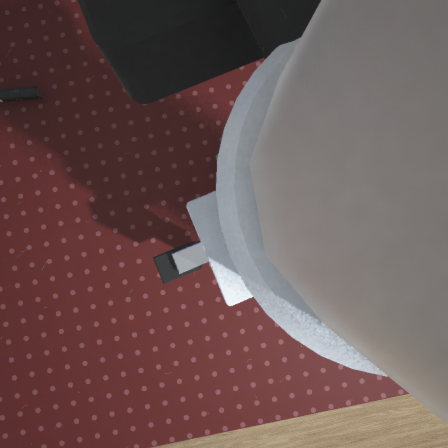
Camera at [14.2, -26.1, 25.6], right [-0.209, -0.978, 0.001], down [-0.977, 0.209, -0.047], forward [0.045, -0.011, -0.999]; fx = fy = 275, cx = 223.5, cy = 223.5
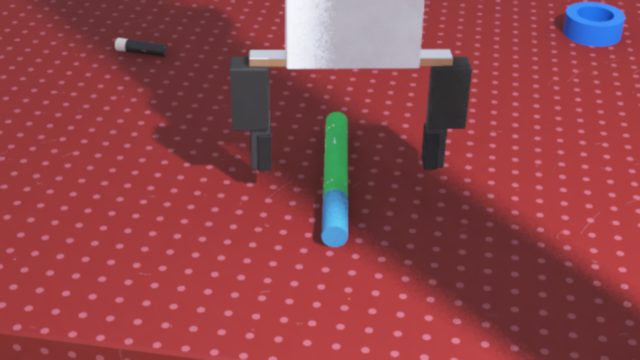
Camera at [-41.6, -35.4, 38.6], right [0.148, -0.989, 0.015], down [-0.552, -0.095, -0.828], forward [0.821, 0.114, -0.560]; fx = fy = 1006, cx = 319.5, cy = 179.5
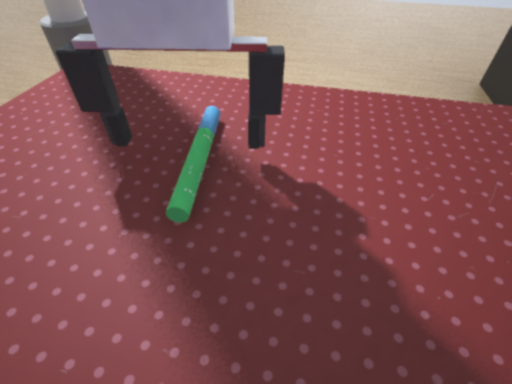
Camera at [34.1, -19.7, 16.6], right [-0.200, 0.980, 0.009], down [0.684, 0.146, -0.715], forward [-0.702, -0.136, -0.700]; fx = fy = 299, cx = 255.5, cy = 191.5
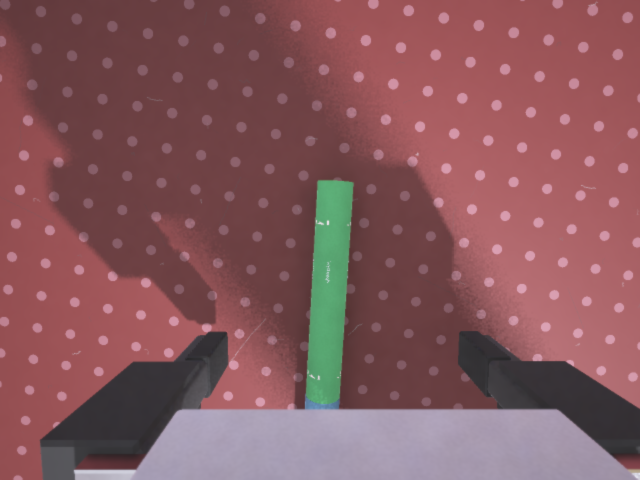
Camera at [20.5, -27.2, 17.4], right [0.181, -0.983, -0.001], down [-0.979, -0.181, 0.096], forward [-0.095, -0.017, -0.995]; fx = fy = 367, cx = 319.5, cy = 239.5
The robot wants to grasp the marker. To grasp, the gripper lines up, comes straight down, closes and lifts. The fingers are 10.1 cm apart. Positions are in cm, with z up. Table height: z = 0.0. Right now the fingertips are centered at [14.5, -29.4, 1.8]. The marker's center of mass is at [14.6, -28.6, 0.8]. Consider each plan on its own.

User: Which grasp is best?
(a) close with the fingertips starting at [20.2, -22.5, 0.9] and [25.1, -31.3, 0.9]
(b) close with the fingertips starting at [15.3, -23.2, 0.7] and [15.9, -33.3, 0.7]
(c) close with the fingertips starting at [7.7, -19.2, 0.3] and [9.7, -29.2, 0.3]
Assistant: (b)

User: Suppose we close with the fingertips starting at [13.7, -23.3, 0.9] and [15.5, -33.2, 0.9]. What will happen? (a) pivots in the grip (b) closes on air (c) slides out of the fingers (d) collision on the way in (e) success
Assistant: e

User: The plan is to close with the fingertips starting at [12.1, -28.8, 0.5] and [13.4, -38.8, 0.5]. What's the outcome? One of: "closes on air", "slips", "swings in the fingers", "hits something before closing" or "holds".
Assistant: hits something before closing
